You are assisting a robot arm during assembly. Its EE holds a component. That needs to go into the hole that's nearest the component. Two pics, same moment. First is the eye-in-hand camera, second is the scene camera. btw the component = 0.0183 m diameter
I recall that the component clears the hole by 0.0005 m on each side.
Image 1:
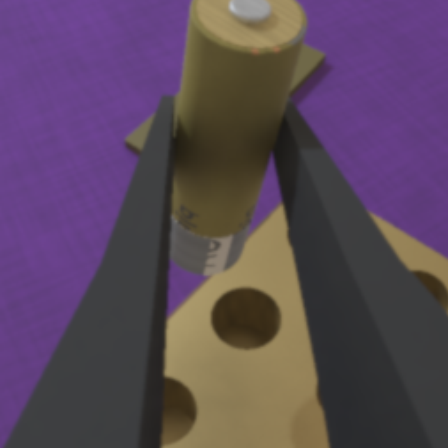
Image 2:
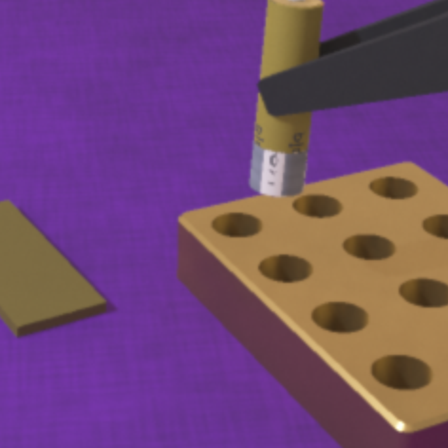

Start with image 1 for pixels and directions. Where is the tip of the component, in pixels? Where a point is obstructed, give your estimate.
(203, 240)

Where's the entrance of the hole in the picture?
(246, 317)

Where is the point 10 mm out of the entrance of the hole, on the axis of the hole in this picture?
(248, 300)

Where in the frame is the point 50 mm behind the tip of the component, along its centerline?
(236, 81)

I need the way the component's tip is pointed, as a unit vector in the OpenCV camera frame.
[-0.10, 0.69, 0.72]

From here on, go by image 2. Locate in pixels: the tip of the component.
(276, 187)

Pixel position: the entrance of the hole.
(285, 268)

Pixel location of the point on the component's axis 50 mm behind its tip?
(291, 43)

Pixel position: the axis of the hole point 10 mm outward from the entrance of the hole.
(287, 242)

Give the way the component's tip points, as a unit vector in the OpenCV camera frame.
[-0.09, 0.98, 0.20]

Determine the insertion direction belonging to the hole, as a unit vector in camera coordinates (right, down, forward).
[-0.03, 0.96, 0.28]

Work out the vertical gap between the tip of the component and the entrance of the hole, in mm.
36.5 mm

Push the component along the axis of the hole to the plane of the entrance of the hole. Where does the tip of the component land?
(272, 284)

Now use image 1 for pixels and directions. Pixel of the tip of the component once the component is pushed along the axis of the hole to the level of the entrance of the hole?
(201, 315)

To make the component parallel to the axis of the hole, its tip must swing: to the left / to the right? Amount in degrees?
right, 6°

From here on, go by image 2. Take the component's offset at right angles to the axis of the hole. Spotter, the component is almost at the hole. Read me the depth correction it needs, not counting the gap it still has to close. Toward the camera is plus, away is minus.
-11.1 mm

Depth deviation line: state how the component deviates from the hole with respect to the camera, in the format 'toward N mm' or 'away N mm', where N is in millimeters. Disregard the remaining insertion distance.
toward 11.1 mm

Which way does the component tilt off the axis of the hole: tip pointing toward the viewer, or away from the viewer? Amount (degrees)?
toward, 5°

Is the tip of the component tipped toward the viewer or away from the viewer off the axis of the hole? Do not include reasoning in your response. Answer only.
toward
